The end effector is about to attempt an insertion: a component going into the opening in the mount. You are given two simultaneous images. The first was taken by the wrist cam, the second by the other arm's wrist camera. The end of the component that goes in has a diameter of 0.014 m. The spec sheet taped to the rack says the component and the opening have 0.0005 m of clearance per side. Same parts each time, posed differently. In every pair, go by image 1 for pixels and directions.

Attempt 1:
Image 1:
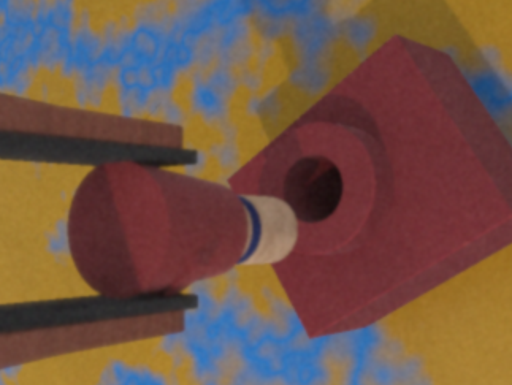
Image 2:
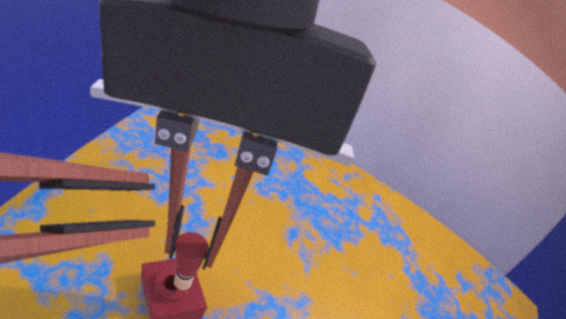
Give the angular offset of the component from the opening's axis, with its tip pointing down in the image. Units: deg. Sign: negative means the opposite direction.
1
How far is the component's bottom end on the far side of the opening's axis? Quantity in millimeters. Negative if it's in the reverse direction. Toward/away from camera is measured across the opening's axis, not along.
3.0
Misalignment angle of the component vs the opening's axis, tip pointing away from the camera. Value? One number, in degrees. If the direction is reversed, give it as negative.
3
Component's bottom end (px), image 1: [269, 230]
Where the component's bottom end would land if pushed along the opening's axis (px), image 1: [298, 229]

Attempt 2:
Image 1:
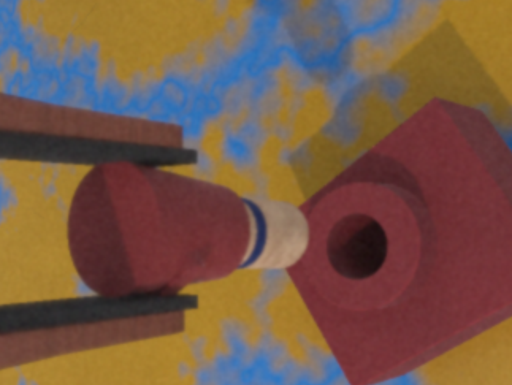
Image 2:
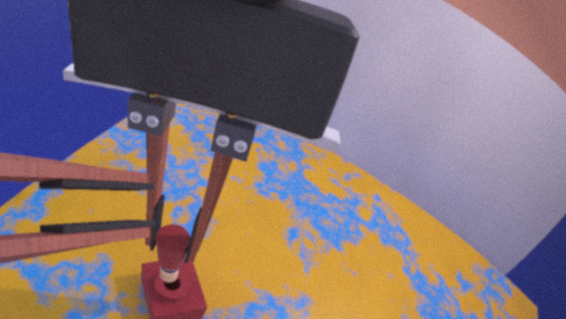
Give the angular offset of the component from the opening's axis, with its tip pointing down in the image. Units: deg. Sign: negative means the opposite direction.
2
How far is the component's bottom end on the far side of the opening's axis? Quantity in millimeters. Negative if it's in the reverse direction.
5.9
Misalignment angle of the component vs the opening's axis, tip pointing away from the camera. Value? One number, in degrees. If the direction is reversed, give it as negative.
-2
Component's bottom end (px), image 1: [281, 234]
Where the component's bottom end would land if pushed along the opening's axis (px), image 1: [332, 234]

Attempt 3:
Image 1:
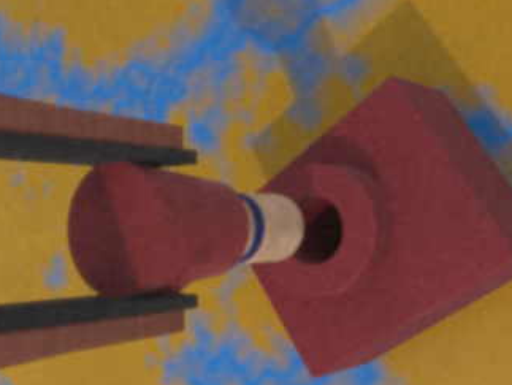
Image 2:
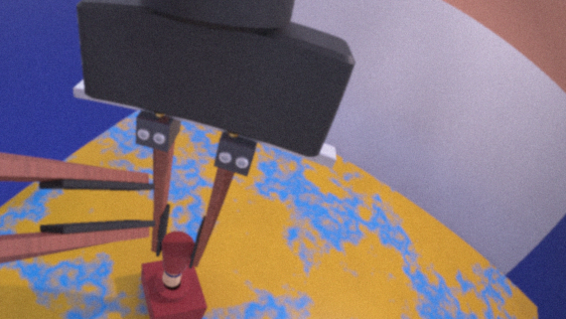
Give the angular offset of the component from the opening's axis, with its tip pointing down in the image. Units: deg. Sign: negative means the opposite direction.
0
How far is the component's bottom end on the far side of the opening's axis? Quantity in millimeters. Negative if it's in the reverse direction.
2.8
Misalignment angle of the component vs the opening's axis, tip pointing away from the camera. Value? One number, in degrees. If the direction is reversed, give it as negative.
0
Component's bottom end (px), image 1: [275, 227]
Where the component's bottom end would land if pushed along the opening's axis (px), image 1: [300, 227]

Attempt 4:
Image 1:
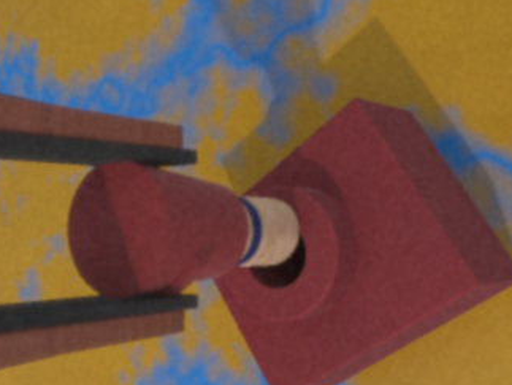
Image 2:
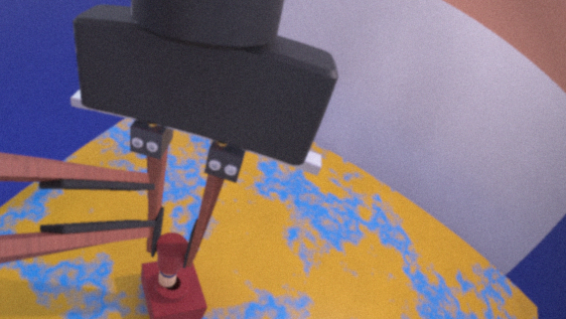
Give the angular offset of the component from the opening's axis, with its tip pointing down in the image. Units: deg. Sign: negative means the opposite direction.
1
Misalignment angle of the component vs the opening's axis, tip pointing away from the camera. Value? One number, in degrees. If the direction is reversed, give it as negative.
1
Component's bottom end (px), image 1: [271, 231]
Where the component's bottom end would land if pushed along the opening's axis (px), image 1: [274, 231]

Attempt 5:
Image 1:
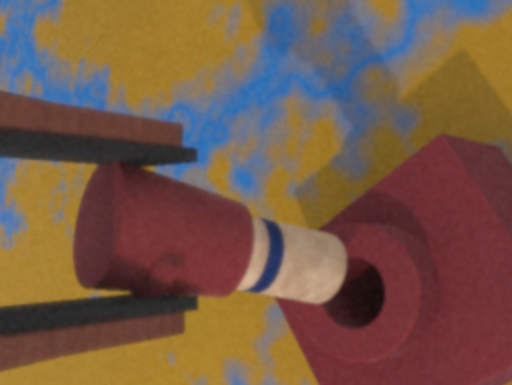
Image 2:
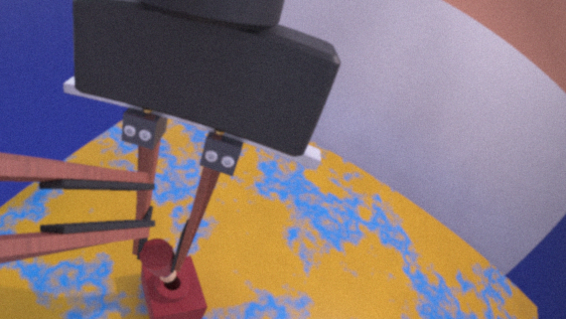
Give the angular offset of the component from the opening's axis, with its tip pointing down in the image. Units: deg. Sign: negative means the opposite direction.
10
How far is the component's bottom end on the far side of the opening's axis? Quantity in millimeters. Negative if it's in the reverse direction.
-0.4
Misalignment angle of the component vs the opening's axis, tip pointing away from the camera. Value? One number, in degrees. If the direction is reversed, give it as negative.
-18
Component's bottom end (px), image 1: [323, 268]
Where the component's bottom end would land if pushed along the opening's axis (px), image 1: [353, 268]

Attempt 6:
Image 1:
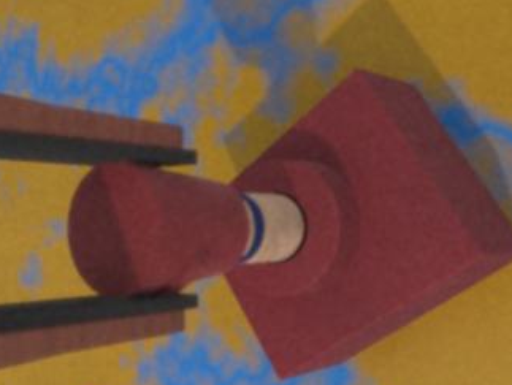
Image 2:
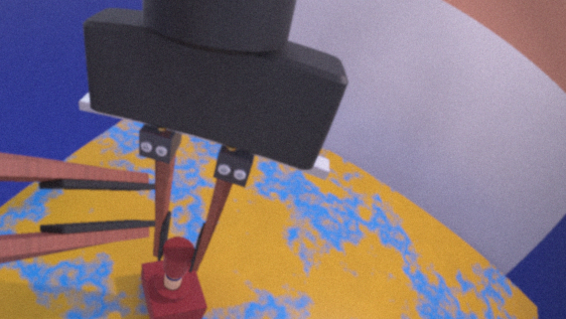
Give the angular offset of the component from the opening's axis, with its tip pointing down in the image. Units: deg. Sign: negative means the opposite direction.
0
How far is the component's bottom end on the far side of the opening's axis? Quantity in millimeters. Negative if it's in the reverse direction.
0.0
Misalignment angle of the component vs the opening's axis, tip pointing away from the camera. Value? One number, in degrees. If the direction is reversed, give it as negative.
0
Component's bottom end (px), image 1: [275, 227]
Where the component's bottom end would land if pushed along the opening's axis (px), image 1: [276, 227]
